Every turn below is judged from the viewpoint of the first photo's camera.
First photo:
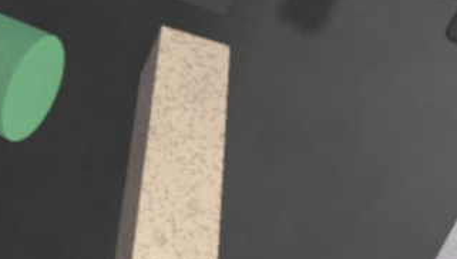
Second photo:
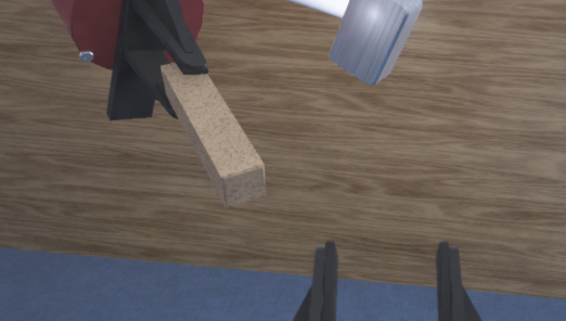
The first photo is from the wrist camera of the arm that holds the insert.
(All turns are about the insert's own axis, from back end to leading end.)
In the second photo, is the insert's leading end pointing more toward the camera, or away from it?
Toward
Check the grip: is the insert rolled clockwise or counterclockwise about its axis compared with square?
Clockwise
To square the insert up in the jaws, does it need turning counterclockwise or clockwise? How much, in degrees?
Counterclockwise, 18 degrees
